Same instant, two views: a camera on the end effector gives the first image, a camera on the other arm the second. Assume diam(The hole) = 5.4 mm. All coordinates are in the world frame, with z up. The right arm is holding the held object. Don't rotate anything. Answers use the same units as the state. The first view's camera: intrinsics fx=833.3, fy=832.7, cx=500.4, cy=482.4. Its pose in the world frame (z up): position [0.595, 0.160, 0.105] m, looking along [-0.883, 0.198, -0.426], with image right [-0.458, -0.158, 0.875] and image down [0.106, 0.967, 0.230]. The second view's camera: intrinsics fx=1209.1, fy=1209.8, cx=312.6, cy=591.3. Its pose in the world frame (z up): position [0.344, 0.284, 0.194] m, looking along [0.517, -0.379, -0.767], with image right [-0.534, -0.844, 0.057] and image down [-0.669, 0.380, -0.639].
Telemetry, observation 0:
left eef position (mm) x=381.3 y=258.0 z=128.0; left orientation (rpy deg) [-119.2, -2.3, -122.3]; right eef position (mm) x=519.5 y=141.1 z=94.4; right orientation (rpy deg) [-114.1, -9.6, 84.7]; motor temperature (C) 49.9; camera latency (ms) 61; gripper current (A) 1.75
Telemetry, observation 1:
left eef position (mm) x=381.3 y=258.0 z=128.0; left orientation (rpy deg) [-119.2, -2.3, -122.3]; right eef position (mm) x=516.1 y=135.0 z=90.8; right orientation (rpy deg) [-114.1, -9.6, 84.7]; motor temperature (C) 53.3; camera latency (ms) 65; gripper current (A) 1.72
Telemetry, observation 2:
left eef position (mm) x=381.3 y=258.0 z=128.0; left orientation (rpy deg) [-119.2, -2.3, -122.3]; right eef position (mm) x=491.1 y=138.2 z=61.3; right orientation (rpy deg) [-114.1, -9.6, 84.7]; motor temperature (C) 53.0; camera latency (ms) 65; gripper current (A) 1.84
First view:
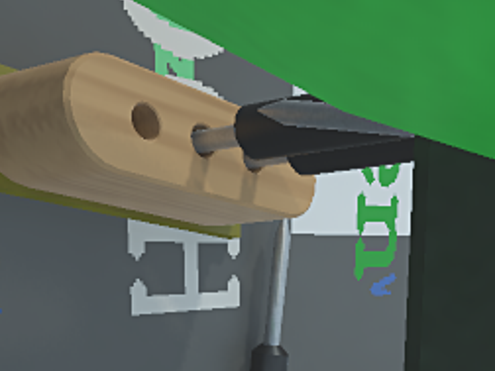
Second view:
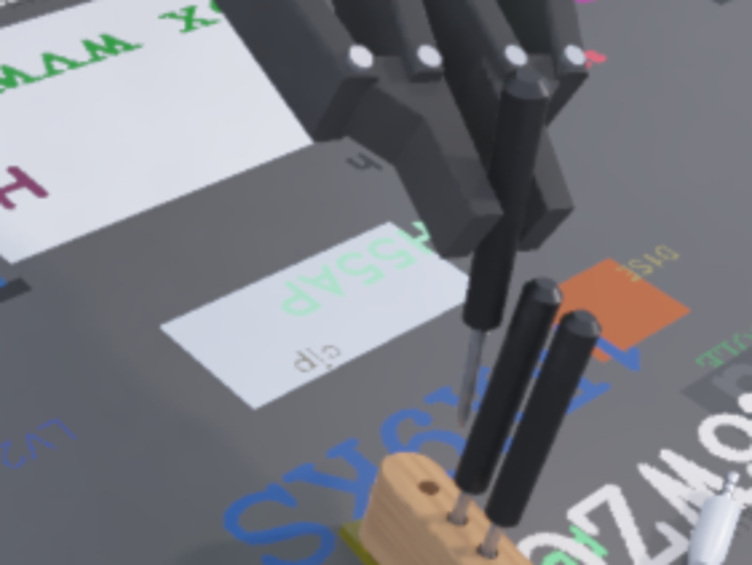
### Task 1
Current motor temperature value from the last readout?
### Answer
53.0 C

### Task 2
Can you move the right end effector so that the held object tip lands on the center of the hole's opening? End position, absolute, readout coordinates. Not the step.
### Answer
x=494.5 y=141.7 z=41.4

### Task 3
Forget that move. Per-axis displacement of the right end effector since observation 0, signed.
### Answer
x=-28.4 y=-2.9 z=-33.1
